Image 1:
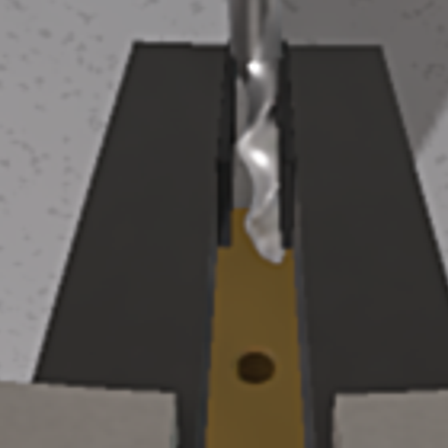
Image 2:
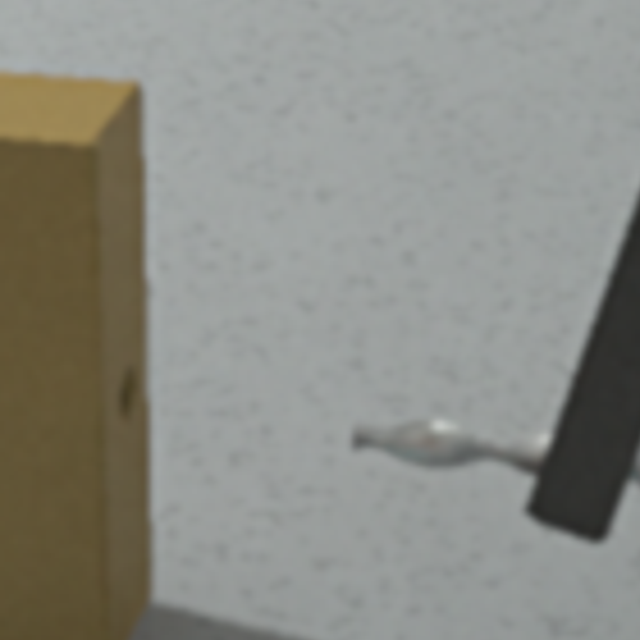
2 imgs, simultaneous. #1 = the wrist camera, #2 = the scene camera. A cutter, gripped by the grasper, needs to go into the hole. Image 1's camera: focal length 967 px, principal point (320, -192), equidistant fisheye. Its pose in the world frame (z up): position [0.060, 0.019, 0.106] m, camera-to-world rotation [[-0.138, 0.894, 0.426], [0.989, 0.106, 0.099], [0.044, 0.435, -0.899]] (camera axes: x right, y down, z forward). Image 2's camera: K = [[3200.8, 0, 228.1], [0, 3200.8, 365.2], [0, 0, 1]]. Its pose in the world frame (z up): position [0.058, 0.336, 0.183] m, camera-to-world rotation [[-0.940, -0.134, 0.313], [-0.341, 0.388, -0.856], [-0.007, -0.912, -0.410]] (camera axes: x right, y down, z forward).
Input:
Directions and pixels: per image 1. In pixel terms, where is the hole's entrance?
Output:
(255, 365)

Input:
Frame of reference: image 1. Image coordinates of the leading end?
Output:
(268, 247)

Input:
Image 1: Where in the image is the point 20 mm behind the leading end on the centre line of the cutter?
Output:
(260, 133)

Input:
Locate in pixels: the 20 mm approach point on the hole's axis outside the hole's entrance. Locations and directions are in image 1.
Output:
(251, 285)

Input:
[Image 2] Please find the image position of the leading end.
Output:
(353, 435)

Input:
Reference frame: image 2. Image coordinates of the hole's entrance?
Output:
(128, 395)

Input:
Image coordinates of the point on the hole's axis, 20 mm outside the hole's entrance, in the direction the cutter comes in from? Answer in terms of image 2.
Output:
(301, 411)

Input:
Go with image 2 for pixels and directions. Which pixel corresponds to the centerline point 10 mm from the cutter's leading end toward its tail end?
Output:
(442, 445)

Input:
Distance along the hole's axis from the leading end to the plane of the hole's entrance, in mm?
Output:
26.4 mm

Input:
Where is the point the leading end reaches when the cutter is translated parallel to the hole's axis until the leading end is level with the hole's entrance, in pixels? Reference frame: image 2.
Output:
(123, 414)

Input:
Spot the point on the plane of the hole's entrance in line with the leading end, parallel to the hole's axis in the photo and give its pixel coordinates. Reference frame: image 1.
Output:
(270, 357)

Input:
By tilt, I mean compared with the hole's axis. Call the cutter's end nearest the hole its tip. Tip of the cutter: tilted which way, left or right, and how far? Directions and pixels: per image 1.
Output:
2° to the right

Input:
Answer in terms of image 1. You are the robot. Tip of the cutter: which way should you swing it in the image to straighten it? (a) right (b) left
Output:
b

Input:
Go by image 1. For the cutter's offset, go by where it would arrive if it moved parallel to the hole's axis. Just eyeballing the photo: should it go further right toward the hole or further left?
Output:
It should go further left.

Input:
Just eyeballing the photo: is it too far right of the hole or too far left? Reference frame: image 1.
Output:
It's too far right.

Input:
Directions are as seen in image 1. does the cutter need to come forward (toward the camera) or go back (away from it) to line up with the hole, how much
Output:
forward, 1.3 mm

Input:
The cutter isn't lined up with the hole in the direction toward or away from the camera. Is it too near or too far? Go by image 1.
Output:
Too far

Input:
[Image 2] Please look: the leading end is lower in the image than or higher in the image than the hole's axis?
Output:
lower
